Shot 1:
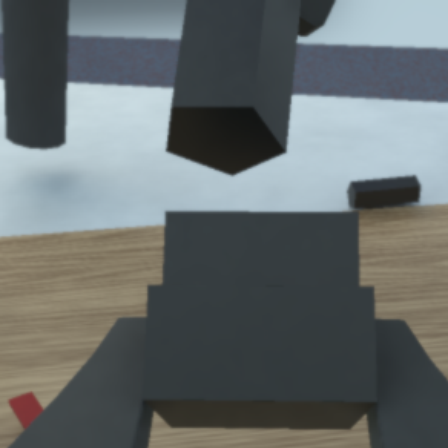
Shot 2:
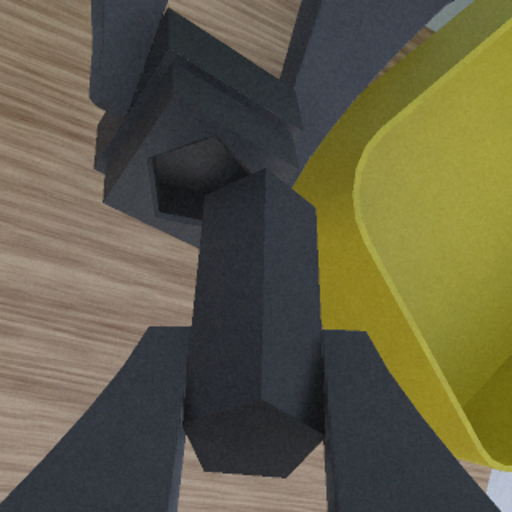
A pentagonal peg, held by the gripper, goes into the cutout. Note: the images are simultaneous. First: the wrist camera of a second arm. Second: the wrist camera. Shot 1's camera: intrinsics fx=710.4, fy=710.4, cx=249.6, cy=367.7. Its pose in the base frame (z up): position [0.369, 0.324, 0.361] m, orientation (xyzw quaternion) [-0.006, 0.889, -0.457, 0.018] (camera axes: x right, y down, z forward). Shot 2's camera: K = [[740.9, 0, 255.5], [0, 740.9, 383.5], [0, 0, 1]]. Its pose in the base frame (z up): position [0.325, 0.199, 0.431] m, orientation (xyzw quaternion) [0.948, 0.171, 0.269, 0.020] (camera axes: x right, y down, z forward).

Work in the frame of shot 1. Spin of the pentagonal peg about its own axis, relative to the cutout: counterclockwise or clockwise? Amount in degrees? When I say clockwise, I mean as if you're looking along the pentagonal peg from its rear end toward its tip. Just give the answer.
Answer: 11.0° counterclockwise
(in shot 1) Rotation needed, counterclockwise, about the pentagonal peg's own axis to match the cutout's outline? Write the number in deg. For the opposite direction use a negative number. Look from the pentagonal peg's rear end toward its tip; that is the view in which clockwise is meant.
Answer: -11.0
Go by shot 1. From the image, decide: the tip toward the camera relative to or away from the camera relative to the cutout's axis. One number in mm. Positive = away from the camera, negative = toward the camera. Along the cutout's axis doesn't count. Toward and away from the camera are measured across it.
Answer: -7
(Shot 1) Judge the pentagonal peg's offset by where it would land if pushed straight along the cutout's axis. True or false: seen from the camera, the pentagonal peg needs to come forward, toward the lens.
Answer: False
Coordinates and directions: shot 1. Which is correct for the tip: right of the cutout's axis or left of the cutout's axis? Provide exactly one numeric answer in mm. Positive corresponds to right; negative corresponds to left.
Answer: -6
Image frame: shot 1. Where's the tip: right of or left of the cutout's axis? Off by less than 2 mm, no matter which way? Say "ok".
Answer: left
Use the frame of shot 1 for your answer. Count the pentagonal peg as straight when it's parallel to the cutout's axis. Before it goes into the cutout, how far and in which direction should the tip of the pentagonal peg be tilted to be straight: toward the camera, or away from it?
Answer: 3.5° away from the camera
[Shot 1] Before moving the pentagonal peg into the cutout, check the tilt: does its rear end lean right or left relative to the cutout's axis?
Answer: right
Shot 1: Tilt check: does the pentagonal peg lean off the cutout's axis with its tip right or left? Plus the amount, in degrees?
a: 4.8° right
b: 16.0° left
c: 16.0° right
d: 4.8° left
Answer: d
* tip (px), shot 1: x=221, y=140
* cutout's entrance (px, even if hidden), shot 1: x=261, y=246
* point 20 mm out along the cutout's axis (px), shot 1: x=263, y=116
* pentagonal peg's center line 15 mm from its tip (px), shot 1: x=233, y=46
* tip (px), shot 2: x=258, y=216
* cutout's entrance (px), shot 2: x=200, y=186
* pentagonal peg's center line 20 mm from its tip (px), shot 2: x=255, y=310
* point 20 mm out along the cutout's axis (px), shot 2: x=204, y=268
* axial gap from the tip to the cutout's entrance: 12 mm
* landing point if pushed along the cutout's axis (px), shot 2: x=252, y=169
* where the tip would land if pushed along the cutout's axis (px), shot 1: x=219, y=224
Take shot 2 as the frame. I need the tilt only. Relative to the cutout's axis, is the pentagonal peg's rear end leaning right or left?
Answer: left
